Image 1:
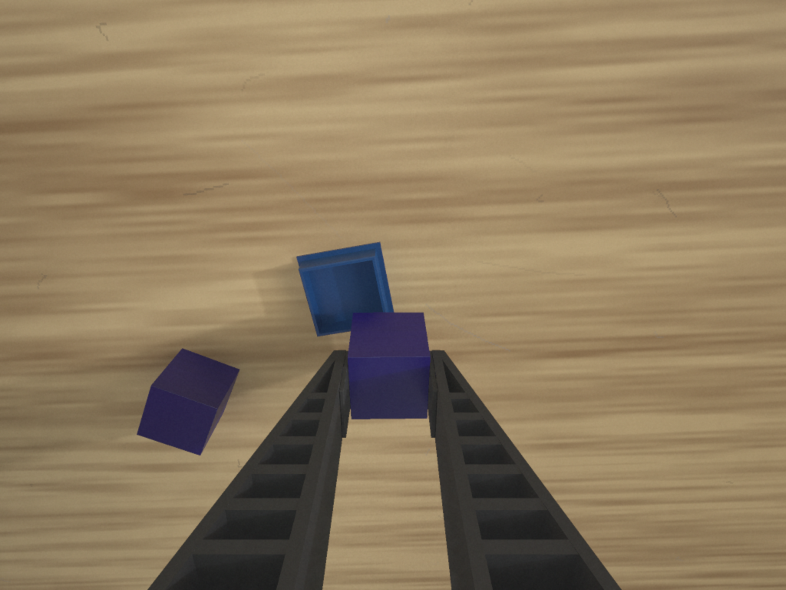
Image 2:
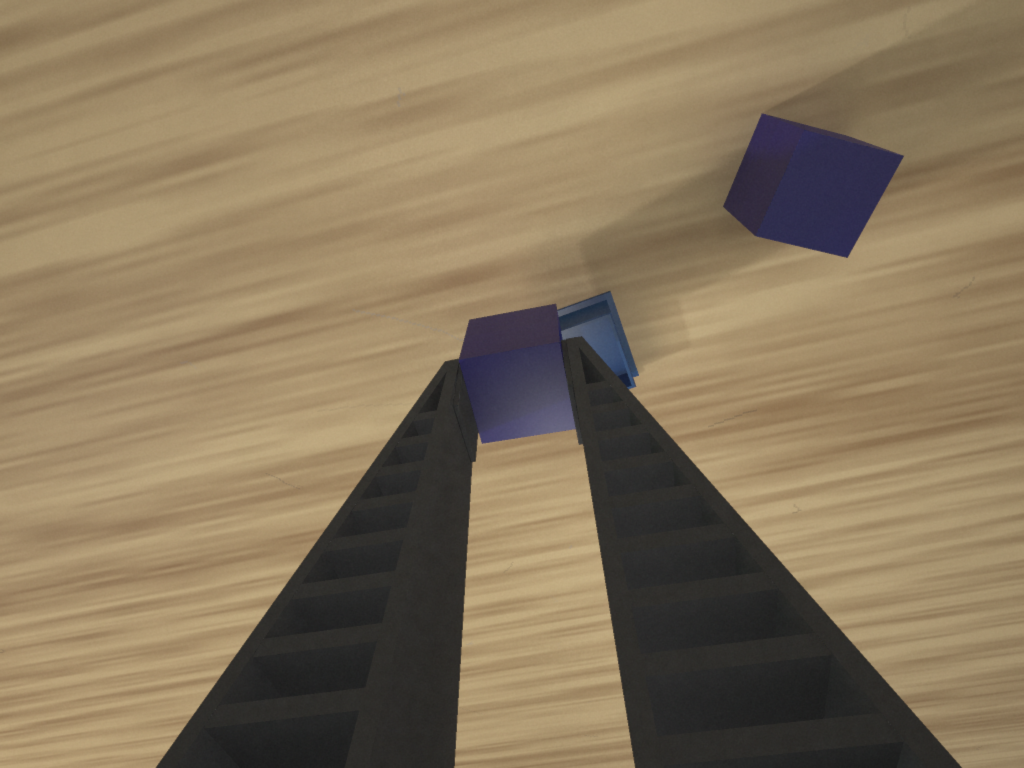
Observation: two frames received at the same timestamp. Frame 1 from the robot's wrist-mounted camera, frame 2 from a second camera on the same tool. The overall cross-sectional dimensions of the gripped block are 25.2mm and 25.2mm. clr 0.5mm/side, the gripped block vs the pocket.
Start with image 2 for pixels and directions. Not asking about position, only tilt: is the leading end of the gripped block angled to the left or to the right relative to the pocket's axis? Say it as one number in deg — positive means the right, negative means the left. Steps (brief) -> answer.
Leading end at (521, 351)
20 mm back along its center line: (519, 382)
If it were straight, that would be at (521, 387)
The difference has a component of 1.6 px to the left
At about 3.78 px/mm, that's 1.6 / 3.78 = 0.4 mm
Its tail end leans asin(0.4 / 20) = 1° that way, so its leading end points to the right
Answer: 1
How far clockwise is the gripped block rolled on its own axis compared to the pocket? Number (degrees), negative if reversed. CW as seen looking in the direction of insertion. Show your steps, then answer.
Across its leading end, its midline runs from (479, 358) to (563, 343)
Matched to the pocket, that would run from (481, 364) to (561, 336)
So it's rolled about 10° clockwise
Answer: 10
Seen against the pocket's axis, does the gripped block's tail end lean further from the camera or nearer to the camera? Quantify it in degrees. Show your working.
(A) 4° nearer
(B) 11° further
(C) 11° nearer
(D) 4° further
If it were straight, the gripped block would be seen about 29° from end-on
It's seen about 25° from end-on
Its tail end leans 29 - 25 = 4° nearer to the camera, so its leading end points further from the camera
Answer: A
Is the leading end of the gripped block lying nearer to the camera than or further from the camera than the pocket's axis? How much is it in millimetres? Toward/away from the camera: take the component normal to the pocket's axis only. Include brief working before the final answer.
Image 2: leading end at (521, 351), pocket at (580, 366)
Image 1: leading end at (388, 341), pocket at (344, 298)
Let g be the gap along the axis, d the offset away from image 2's camera, and s the offset to the right in image 2
s ≈ -17.4 mm
In image 2 it looks -7.7 mm out along the axis: 0.51 g + 0.85 d + 0.08 s = -7.7
In image 1 it looks 11.9 mm out along the axis: 0.42 g - 0.89 d + 0.16 s = 11.9
Solving: g = 8.5 mm, d = -12.5 mm
Answer: 12.5 mm nearer
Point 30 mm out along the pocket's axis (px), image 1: (335, 337)
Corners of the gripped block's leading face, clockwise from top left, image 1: (353, 312), (423, 311), (421, 368), (355, 369)
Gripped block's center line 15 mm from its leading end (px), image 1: (388, 366)
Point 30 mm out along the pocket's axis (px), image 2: (591, 422)
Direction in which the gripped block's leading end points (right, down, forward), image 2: [0.03, -0.47, 0.88]
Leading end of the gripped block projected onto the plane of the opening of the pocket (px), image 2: (520, 337)
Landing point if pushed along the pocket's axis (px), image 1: (388, 330)
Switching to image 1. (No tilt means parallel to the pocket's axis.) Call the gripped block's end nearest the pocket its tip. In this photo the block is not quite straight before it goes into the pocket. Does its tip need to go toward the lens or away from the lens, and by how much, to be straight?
Away from the lens, 4°
